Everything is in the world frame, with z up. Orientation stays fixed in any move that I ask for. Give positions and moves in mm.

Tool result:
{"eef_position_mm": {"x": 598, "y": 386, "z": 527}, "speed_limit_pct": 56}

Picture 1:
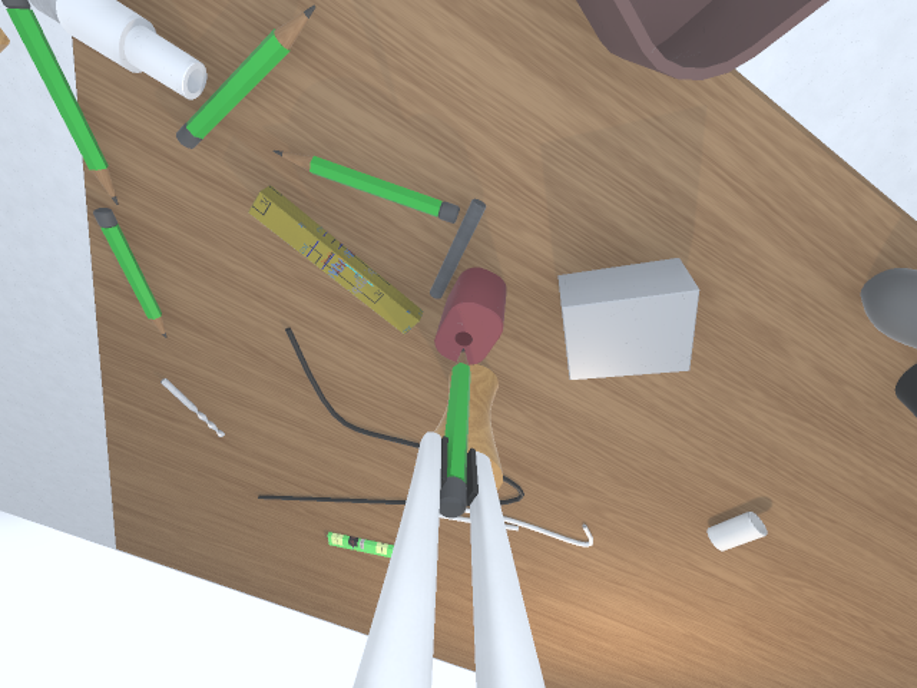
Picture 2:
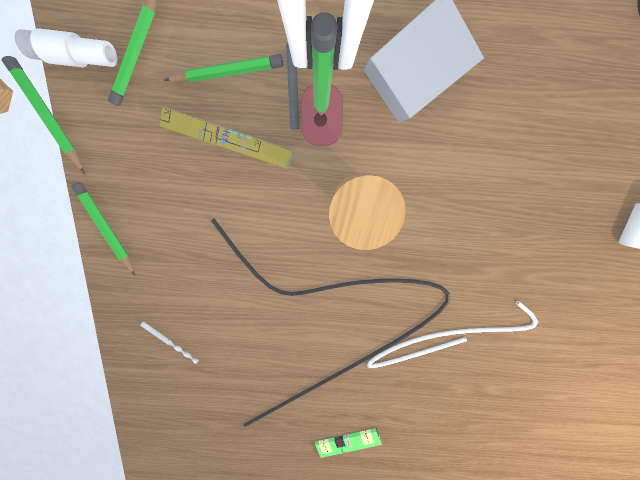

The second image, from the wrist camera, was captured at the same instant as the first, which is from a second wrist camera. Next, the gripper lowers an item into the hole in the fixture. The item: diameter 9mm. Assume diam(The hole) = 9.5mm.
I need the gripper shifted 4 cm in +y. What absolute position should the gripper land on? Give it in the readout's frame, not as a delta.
{"x": 598, "y": 426, "z": 527}
